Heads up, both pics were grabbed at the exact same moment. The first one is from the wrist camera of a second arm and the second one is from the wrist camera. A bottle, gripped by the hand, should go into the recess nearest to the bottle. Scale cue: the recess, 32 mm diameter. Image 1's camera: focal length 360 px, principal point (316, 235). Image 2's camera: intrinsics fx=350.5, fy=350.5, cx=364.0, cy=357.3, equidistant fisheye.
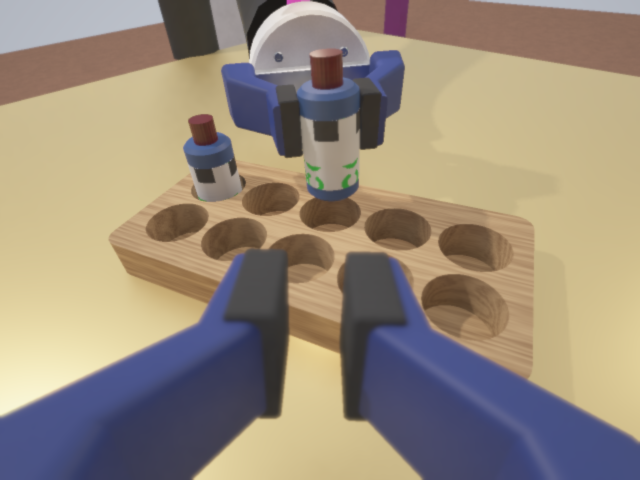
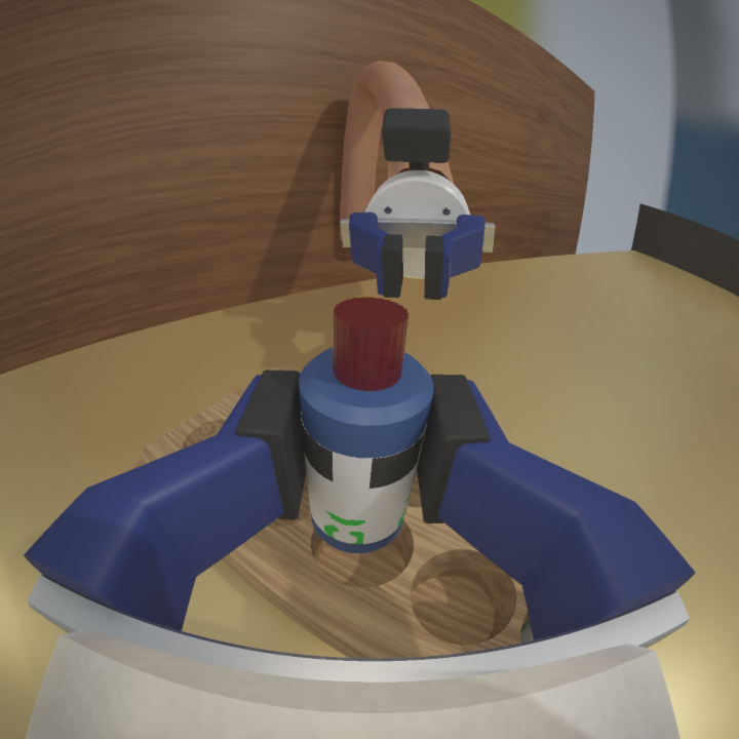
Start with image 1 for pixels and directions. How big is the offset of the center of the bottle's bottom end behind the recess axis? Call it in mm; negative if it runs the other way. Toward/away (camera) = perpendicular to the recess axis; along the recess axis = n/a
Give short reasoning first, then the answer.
Image 1: bottom at (333, 189), recess at (330, 212)
Image 2: bottom at (357, 516), recess at (362, 541)
Let g be the gap along the axis, d the offset away from image 1's camera, and s the offset to the right in image 1
s ≈ 1.9 mm
In image 1 it looks 11.3 mm out along the axis: 0.8 g + 0.61 d = 11.3
In image 2 it looks 7.1 mm out along the axis: 0.49 g - 0.86 d + 0.11 s = 7.1
Solving: g = 14.1 mm, d = 0.0 mm
Final answer: 0.0
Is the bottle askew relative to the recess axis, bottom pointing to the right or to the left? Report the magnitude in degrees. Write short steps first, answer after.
Bottom at (333, 189)
50 mm back along its center line: (327, 84)
If it were straight, that would be at (330, 84)
The difference has a component of 3.0 px to the left
At about 2.48 px/mm, that's 3.0 / 2.48 = 1.2 mm
Its top leans asin(1.2 / 50) = 1° that way, so its bottom points to the right
Final answer: Right, 1°
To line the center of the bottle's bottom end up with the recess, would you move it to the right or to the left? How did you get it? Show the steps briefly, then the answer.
Bottom at (333, 189), recess at (330, 212)
Gap along the axis ≈ 14.1 mm
Pushed straight in, it lands at (333, 211)
Its miss has a component of 3.7 px to the right
Scale that way ≈ 1.93 px/mm
Offset = 3.7 / 1.93 = 1.9 mm
Final answer: Left
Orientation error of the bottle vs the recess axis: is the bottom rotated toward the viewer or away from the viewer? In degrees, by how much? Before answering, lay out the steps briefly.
Bottom at (333, 189)
50 mm back along its center line: (327, 84)
If it were straight, that would be at (330, 84)
The difference has a component of 1.0 px away from the viewer
At about 0.84 px/mm, that's 1.0 / 0.84 = 1.2 mm
Its top leans asin(1.2 / 50) = 1° that way, so its bottom points toward the viewer
Final answer: Toward, 1°
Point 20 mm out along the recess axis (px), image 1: (328, 179)
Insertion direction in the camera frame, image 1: [0.05, 0.76, 0.65]
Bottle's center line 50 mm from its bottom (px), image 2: (367, 369)
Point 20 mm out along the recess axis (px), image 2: (364, 506)
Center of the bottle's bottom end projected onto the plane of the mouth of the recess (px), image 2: (356, 541)
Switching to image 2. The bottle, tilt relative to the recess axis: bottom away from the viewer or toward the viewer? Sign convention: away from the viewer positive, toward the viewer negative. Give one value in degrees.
1
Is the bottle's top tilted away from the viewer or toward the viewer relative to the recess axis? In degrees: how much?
Toward, 1°
